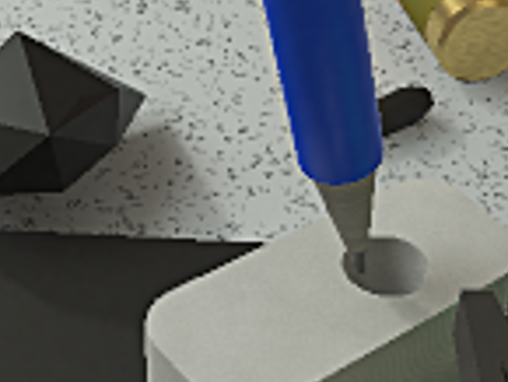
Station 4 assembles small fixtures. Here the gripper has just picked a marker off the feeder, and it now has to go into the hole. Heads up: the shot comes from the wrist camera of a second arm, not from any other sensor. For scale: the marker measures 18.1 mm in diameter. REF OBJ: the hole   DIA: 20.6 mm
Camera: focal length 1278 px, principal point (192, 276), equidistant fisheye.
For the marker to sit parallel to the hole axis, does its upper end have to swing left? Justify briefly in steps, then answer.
Bottom at (361, 271)
50 mm back along its center line: (333, 110)
If it were straight, that would be at (386, 90)
The difference has a component of 49.5 px left
At about 4.99 px/mm, that's 49.5 / 4.99 = 9.9 mm
Its upper end leans asin(9.9 / 50) = 11° that way, so its bottom points right
Answer: no
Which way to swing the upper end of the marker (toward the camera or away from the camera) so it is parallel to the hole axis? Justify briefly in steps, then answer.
If it were straight, the marker would be seen about 48° from end-on
It's seen about 40° from end-on
Its upper end leans 48 - 40 = 8° toward the camera, so its bottom points away from the camera
Answer: away
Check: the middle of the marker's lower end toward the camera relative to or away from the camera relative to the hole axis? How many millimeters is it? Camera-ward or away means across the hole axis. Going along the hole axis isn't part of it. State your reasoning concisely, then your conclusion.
Bottom at (361, 271), hole at (386, 265)
Gap along the axis ≈ 0.4 mm
Pushed straight in, it lands at (361, 272)
Its miss has a component of 10.7 px toward the camera
Scale that way ≈ 2.95 px/mm
Offset = 10.7 / 2.95 = 3.6 mm
Answer: 3.6 mm toward
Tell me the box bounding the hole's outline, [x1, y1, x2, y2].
[341, 235, 430, 296]
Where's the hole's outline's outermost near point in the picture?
(381, 295)
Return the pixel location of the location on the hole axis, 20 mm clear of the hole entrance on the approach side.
(397, 198)
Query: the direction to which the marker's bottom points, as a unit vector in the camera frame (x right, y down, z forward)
[0.21, 0.63, 0.74]
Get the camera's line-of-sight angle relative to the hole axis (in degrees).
48
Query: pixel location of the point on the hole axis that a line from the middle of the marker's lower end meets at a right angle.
(386, 264)
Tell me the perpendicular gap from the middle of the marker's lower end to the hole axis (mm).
6.5
